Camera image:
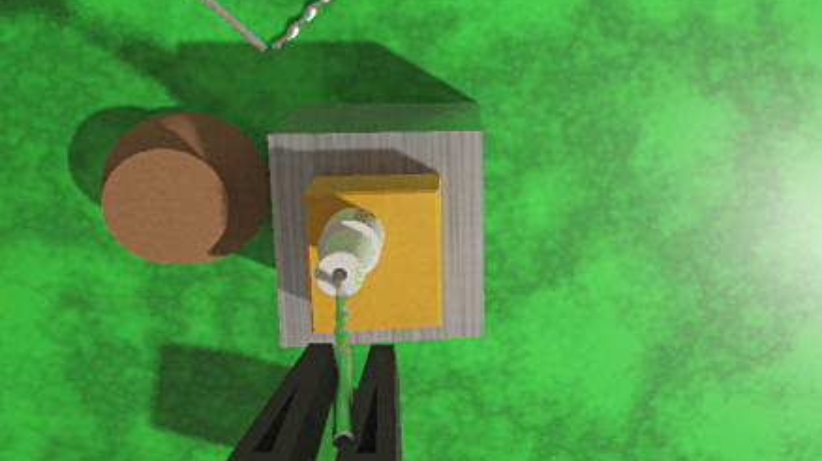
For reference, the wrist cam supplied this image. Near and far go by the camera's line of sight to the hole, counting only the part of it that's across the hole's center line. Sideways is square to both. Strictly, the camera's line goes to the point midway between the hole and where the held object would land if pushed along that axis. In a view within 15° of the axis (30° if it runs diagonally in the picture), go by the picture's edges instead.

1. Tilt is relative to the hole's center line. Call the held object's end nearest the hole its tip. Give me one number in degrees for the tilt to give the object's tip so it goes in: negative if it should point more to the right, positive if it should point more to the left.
-8°

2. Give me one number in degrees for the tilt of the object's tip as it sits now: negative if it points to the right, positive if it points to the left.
+8°

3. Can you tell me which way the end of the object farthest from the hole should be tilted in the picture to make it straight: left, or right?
Left

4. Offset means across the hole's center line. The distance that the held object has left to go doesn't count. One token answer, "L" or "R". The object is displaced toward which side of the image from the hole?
R

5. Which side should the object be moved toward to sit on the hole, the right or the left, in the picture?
left

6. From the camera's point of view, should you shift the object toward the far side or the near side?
The near side
